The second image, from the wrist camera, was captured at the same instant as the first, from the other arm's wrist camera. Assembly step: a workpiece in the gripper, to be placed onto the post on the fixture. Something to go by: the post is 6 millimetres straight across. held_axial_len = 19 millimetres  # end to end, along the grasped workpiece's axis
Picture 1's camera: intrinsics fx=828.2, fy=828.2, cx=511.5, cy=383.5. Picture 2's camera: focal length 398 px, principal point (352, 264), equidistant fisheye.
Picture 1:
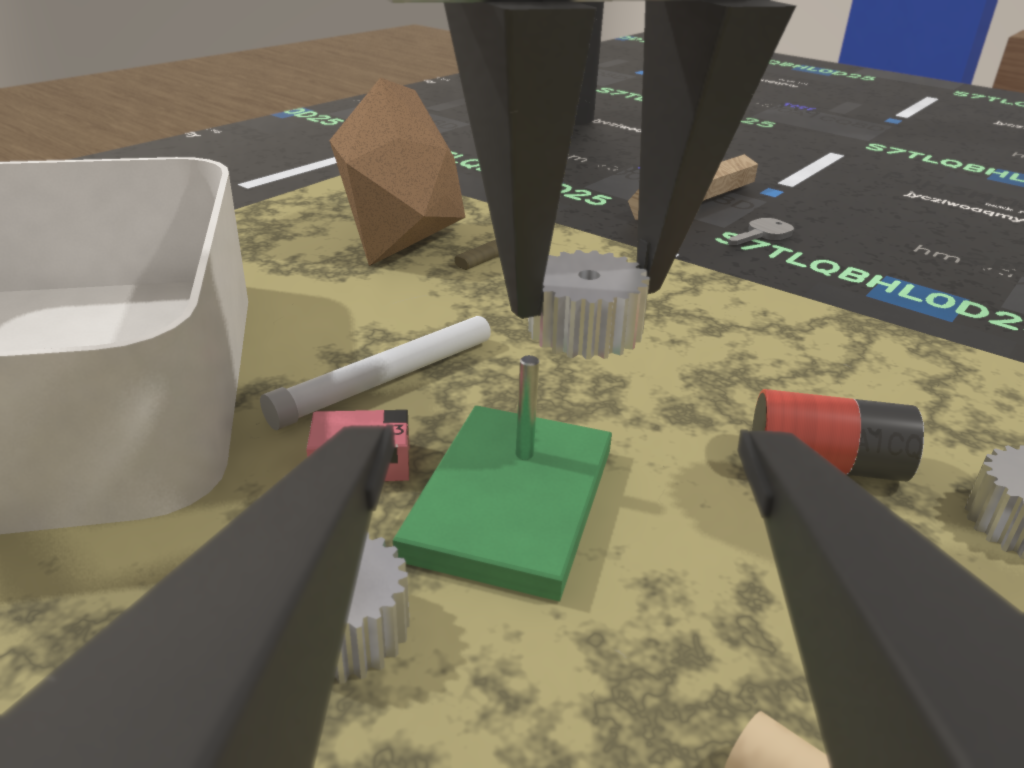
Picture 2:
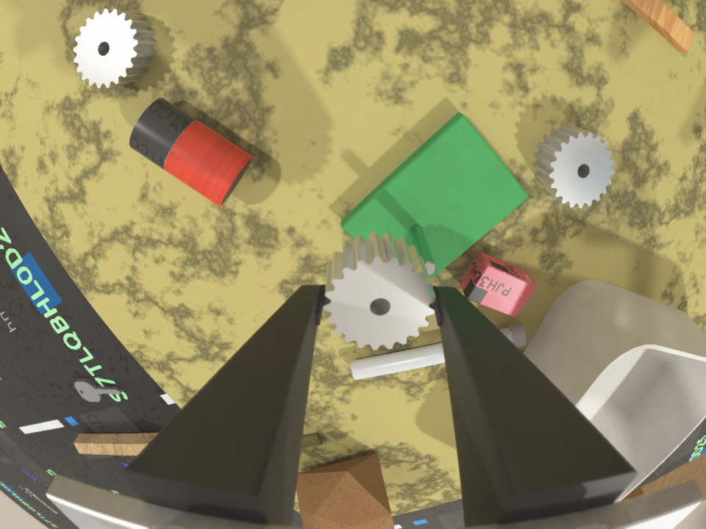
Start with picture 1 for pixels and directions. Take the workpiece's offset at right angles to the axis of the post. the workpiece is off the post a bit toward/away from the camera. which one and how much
away, 10.8 mm
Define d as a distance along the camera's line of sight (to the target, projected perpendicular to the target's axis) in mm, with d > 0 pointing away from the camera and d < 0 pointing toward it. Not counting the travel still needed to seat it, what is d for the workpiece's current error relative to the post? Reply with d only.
10.8
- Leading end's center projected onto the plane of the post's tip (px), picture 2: (375, 269)
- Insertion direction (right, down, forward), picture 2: [0.01, -0.47, 0.88]
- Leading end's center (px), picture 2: (376, 277)
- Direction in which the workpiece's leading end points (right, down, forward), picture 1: [-0.01, 0.83, 0.55]
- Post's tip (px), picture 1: (529, 359)
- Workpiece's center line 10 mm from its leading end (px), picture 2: (378, 292)
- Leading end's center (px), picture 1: (585, 329)
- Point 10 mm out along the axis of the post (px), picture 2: (432, 283)
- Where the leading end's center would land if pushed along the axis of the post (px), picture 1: (583, 345)
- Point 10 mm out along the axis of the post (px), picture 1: (531, 330)
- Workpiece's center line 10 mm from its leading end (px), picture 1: (587, 300)
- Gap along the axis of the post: 5.9 mm
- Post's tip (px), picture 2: (428, 269)
